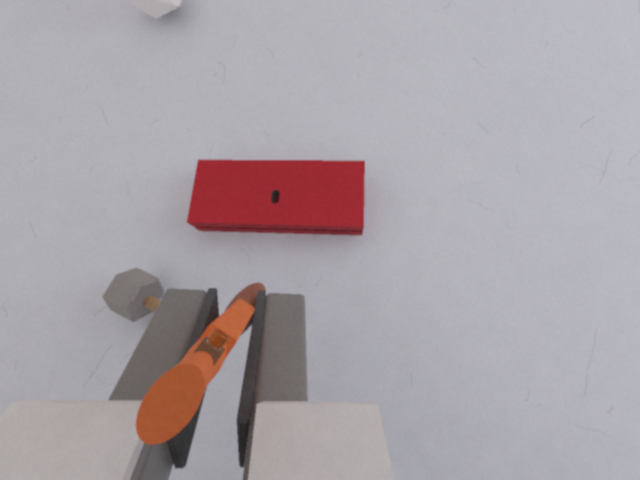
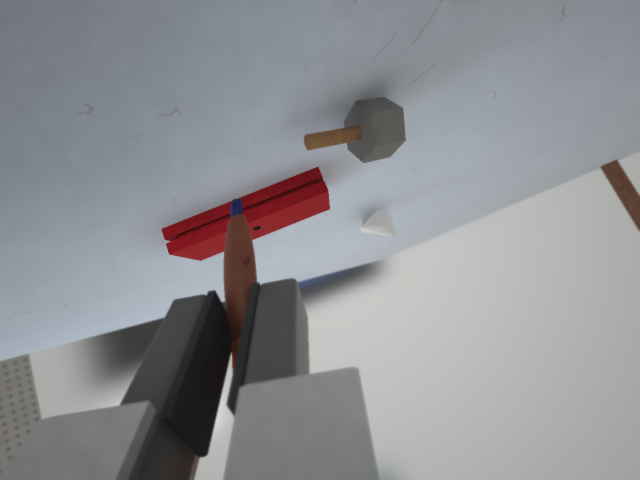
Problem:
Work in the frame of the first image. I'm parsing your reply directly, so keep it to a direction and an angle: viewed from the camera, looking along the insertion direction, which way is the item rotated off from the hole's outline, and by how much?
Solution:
clockwise 31°
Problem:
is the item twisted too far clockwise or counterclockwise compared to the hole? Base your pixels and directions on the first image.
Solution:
clockwise
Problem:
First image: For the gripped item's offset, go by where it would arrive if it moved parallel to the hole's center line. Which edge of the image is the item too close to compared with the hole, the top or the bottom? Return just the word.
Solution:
bottom
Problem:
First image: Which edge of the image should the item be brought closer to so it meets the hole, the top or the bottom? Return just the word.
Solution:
top
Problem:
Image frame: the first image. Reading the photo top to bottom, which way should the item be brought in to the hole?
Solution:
Toward the top
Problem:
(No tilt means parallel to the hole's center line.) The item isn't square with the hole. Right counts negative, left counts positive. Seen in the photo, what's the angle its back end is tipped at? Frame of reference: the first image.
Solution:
-11°
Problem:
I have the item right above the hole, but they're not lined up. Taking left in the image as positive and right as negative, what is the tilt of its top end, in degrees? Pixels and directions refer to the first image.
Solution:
-11°
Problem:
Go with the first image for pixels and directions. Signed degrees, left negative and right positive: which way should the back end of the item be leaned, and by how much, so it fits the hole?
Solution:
-11°
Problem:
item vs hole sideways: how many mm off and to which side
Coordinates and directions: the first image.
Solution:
6.0 mm, left
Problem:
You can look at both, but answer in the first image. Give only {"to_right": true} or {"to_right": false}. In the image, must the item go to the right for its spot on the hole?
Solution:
{"to_right": true}
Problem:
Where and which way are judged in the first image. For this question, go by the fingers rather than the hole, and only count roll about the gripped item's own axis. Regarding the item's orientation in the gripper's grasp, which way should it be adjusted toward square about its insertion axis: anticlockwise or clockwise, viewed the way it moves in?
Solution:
Anticlockwise
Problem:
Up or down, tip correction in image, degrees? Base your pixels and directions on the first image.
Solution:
Down 13°
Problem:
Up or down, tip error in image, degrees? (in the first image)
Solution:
Up 13°
